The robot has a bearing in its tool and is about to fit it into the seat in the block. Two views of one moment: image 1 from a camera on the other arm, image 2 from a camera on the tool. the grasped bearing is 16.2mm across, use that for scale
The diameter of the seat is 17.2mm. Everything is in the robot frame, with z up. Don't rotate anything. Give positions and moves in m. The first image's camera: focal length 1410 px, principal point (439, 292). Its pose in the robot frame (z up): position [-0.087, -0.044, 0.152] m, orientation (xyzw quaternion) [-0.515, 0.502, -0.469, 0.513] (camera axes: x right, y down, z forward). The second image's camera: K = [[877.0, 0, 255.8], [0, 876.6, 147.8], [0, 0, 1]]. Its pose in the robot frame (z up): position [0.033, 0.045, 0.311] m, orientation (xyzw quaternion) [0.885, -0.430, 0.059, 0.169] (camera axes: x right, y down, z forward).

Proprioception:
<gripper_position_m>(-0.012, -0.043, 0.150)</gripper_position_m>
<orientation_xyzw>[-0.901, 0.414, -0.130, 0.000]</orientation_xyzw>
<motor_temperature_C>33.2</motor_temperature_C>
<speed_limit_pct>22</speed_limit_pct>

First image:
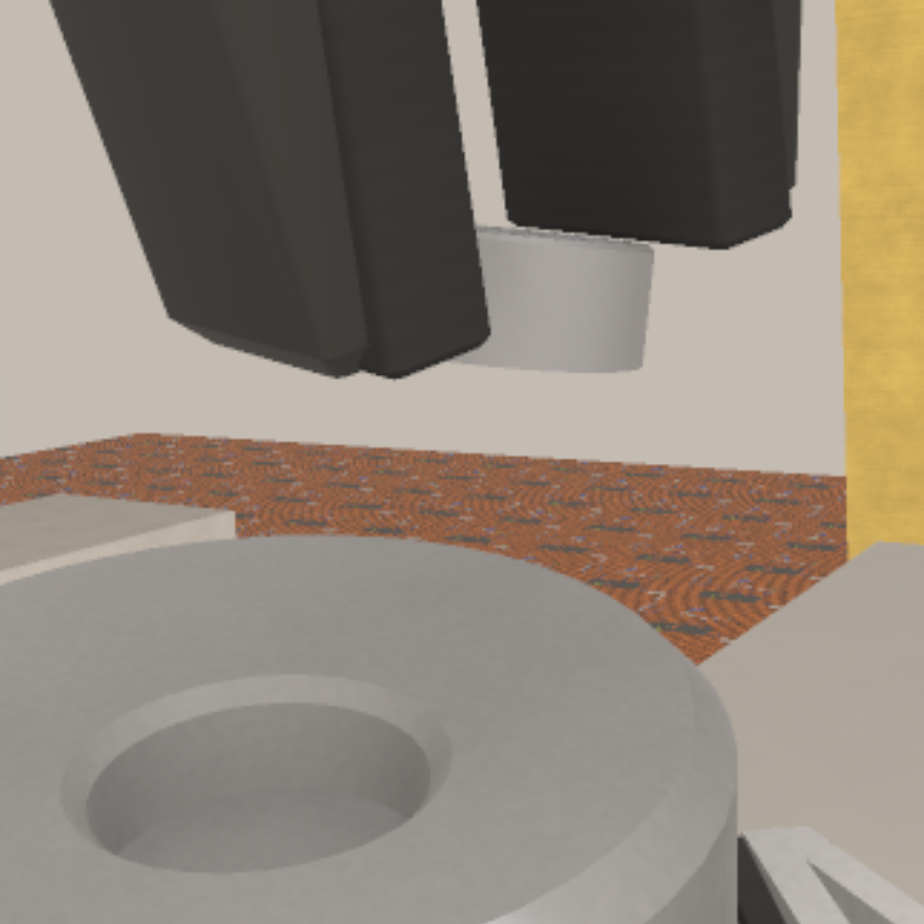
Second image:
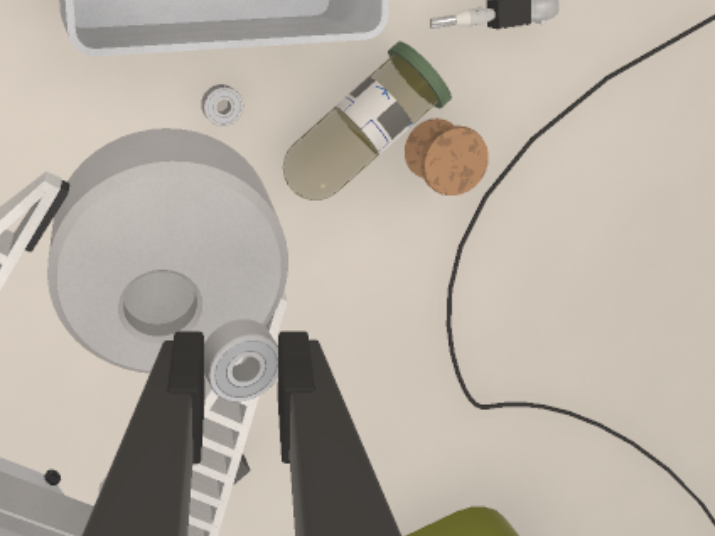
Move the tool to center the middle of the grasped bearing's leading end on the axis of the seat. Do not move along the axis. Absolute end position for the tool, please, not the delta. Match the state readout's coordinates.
(-0.021, -0.031, 0.149)

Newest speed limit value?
22%
